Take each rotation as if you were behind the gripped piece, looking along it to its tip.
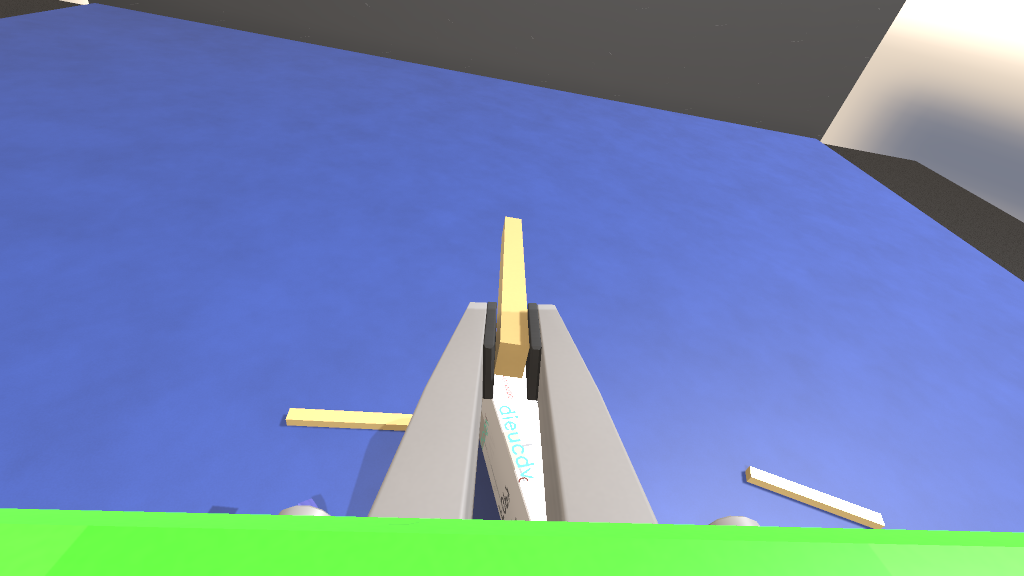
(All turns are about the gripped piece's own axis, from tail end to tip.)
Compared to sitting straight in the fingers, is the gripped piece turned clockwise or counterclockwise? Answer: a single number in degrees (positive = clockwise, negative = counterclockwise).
8
